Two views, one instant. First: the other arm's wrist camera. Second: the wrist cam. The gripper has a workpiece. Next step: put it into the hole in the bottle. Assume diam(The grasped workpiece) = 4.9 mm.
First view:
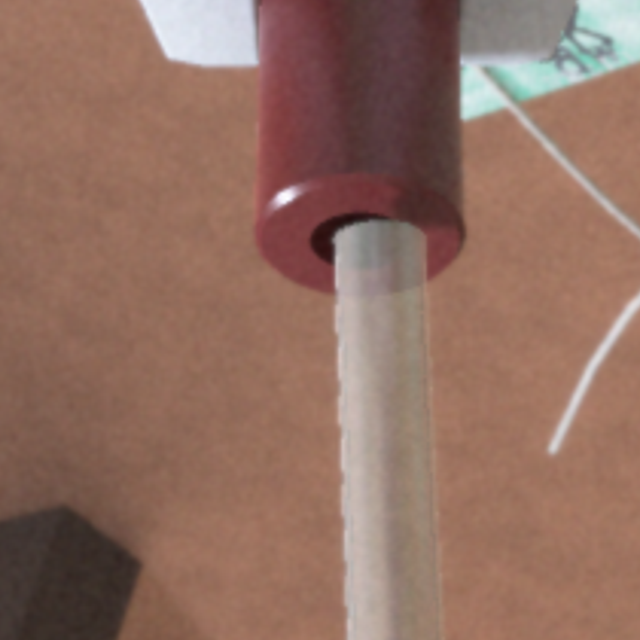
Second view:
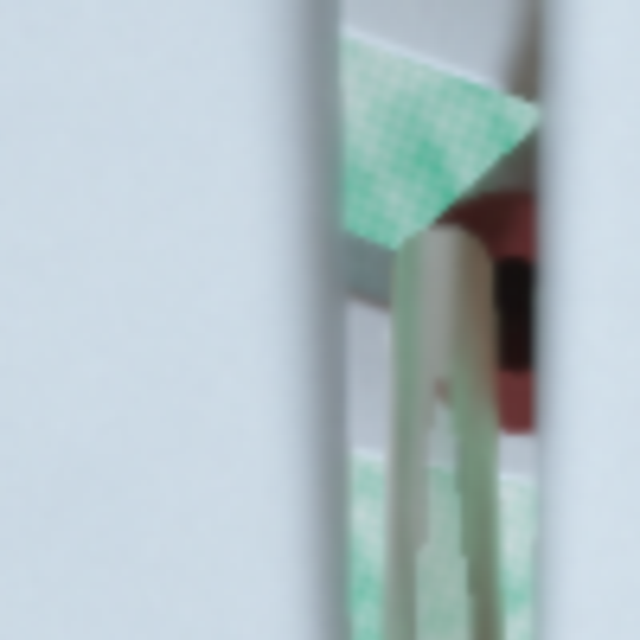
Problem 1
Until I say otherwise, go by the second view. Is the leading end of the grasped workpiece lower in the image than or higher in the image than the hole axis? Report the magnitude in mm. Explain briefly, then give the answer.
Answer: Leading end at x=441, y=276, hole at x=514, y=315
Gap along the axis ≈ 2.4 mm
Pushed straight in, it lands at x=451, y=267
Its miss has a component of 45.5 px toward the top of the picture
Scale that way ≈ 20.8 px/mm
Offset = 45.5 / 20.8 = 2.2 mm
=> higher, 2.2 mm
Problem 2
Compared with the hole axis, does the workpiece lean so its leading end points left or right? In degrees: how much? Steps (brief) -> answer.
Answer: Leading end at x=441, y=276
50 mm back along its center line: x=442, y=574
If it were straight, that would be at x=184, y=524
The difference has a component of 250.7 px right
At about 24.12 px/mm, that's 250.7 / 24.12 = 10.4 mm
Its rear end leans asin(10.4 / 50) = 12° that way, so its leading end points left
=> left, 12°
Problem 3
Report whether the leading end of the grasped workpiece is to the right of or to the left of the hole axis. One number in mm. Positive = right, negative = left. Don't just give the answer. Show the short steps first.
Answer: Leading end at x=441, y=276, hole at x=514, y=315
Gap along the axis ≈ 2.4 mm
Pushed straight in, it lands at x=451, y=267
Its miss has a component of 62.3 px left
Scale that way ≈ 20.36 px/mm
Offset = 62.3 / 20.36 = 3.1 mm
=> -3.1
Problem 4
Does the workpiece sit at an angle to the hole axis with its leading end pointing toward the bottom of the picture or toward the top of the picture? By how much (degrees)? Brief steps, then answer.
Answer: Leading end at x=441, y=276
50 mm back along its center line: x=442, y=574
If it were straight, that would be at x=184, y=524
The difference has a component of 45.3 px toward the bottom of the picture
At about 24.35 px/mm, that's 45.3 / 24.35 = 1.9 mm
Its rear end leans asin(1.9 / 50) = 2° that way, so its leading end points toward the top of the picture
=> up, 2°
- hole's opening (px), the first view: x=360, y=241
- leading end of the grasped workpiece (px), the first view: x=379, y=238
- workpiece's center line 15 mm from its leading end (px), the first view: x=390, y=504
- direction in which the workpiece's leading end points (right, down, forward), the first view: [-0.03, -0.89, 0.45]
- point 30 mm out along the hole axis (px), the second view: x=379, y=456
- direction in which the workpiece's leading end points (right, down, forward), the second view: [-0.03, -0.44, 0.90]
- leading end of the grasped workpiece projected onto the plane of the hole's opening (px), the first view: x=379, y=203
